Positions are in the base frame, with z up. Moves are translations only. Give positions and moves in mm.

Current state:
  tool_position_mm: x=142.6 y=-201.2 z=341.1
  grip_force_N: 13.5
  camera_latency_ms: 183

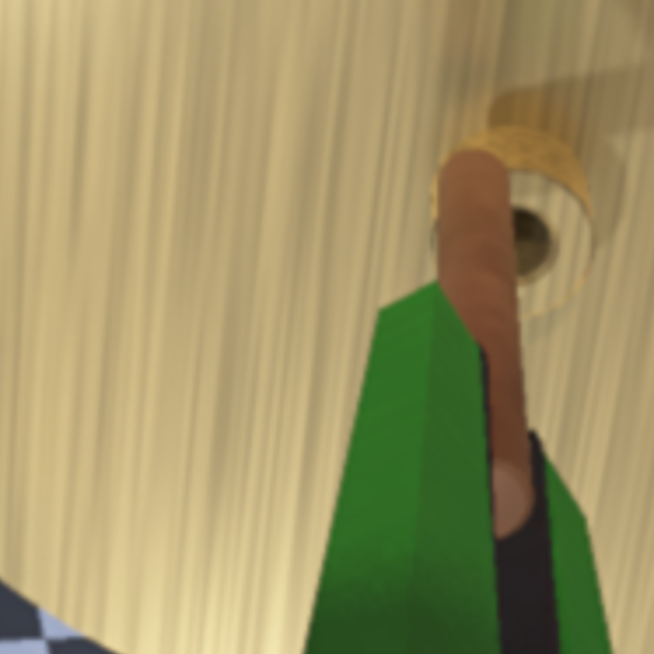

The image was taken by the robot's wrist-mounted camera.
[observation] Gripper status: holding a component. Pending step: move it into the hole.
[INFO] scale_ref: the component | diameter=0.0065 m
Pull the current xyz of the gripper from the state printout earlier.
x=142.6 y=-201.2 z=341.1
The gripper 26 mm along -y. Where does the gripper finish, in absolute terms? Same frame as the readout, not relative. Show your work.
Now at x=142.6 y=-201.2 z=341.1
Move by x=0.0 y=-26.0 z=0.0
x: 142.6 + 0.0 = 142.6
y: -201.2 - 26.0 = -227.2
z: 341.1 + 0.0 = 341.1
Answer: x=142.6 y=-227.2 z=341.1
